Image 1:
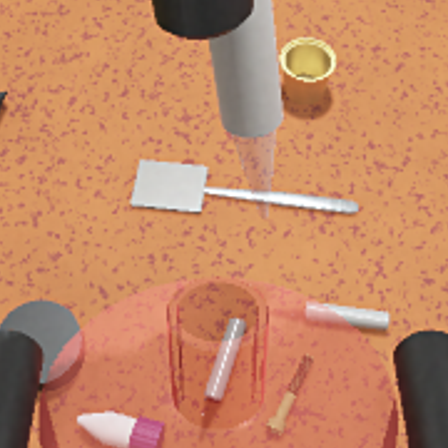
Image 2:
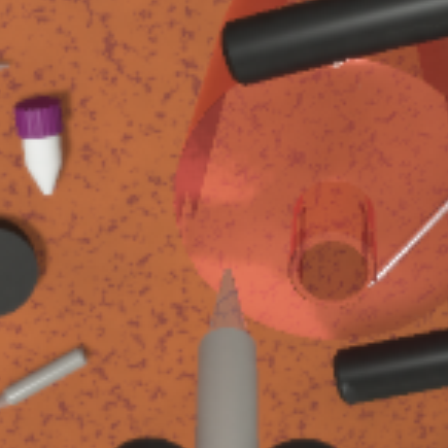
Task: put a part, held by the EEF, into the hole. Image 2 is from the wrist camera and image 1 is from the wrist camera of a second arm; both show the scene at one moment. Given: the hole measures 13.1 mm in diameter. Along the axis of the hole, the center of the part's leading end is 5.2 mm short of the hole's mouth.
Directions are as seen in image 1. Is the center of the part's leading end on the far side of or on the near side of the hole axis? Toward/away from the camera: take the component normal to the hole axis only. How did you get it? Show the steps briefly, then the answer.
Image 1: tip at (264, 216), hole at (217, 311)
Image 2: tip at (227, 271), hole at (332, 271)
Let g be the gap along the axis, d the offset away from image 1's camera, and s the offset to the right in image 1
s ≈ 7.2 mm
In image 1 it looks 16.1 mm out along the axis: 0.69 g + 0.73 d - 0.03 s = 16.1
In image 2 it looks -18.7 mm across the axis (right is positive): -0.97 d - 0.24 s = -18.7
Solving: g = 5.1 mm, d = 17.5 mm
Answer: Far side

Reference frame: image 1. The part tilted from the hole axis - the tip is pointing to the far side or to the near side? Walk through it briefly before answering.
If it were straight, the part would be seen about 50° from end-on
It's seen about 47° from end-on
Its rear end leans 50 - 47 = 3° to the near side, so its tip points to the far side
Answer: Far side

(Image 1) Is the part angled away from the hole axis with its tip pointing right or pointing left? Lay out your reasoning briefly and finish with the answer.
Tip at (264, 216)
30 mm back along its center line: (245, 68)
If it were straight, that would be at (270, 61)
The difference has a component of 24.9 px left
At about 6.83 px/mm, that's 24.9 / 6.83 = 3.6 mm
Its rear end leans asin(3.6 / 30) = 7° that way, so its tip points right
Answer: Right
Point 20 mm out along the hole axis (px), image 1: (217, 214)
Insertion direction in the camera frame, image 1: [0.00, 0.69, 0.73]
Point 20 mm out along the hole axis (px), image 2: (331, 334)
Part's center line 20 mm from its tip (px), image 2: (227, 346)
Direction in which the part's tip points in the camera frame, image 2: [0.02, -0.69, 0.72]
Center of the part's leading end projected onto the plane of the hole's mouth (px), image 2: (230, 256)
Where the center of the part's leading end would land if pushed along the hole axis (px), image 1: (263, 238)

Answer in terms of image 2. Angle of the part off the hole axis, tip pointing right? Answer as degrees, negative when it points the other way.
-6

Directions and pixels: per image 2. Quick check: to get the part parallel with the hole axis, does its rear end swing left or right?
Left
